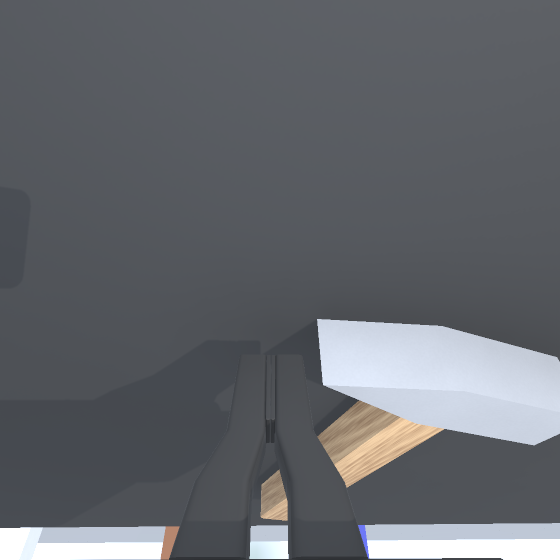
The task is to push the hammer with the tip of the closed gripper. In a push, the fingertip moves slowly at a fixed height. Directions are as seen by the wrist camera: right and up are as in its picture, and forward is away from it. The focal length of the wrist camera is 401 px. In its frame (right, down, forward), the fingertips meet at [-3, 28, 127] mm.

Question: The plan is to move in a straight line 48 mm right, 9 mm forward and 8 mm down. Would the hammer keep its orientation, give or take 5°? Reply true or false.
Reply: false
